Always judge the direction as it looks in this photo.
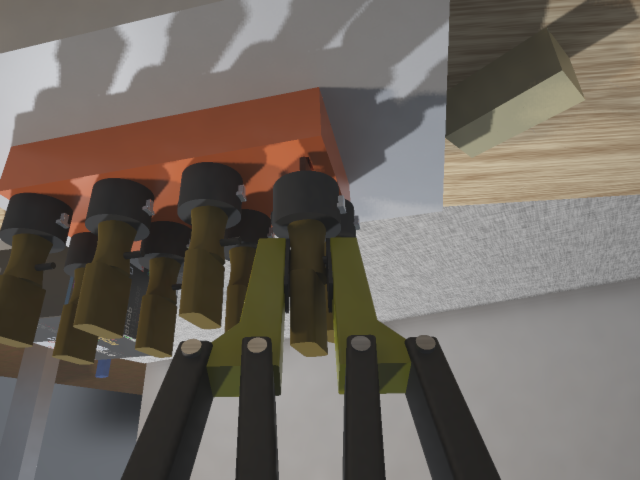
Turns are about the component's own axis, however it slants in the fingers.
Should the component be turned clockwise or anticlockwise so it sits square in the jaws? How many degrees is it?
15° clockwise
